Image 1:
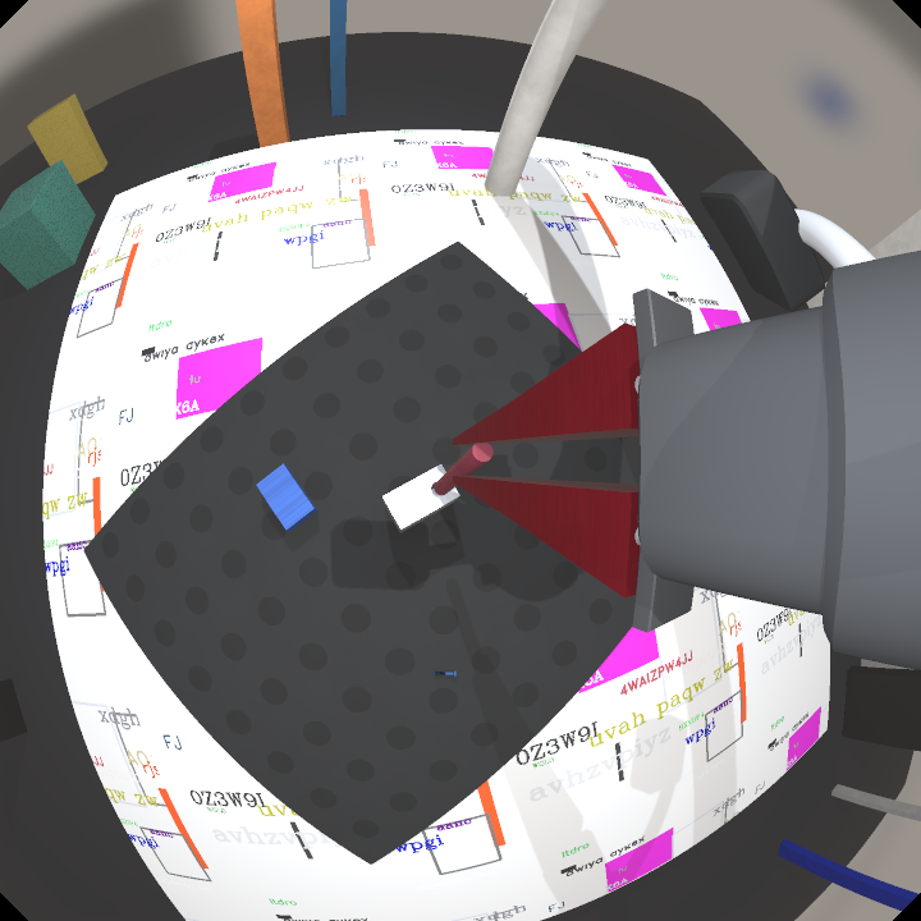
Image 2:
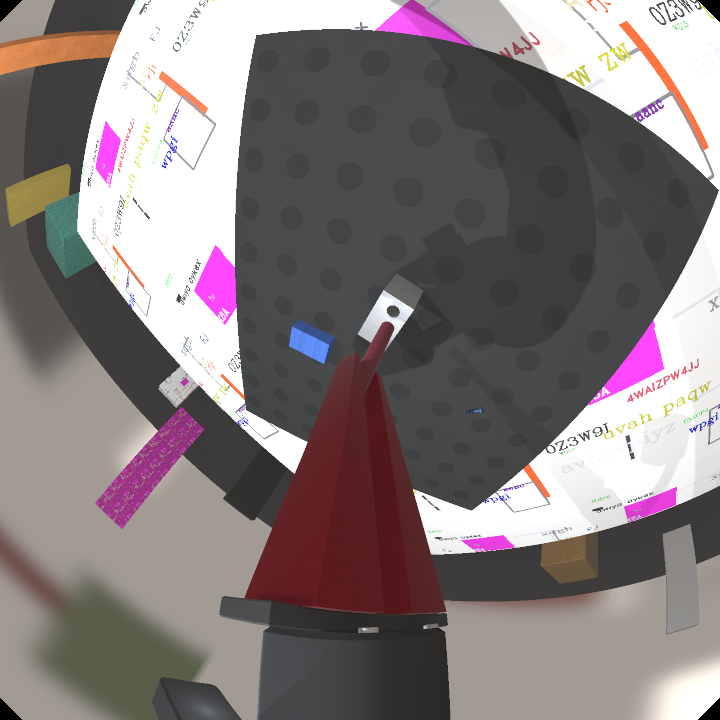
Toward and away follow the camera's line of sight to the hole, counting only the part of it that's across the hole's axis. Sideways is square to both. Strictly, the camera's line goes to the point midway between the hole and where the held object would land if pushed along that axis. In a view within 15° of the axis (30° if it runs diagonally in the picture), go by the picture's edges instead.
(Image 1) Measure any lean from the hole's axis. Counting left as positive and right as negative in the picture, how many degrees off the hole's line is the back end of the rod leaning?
-6.0°
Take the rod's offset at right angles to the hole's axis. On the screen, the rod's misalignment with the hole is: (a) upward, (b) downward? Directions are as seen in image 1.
(b) downward
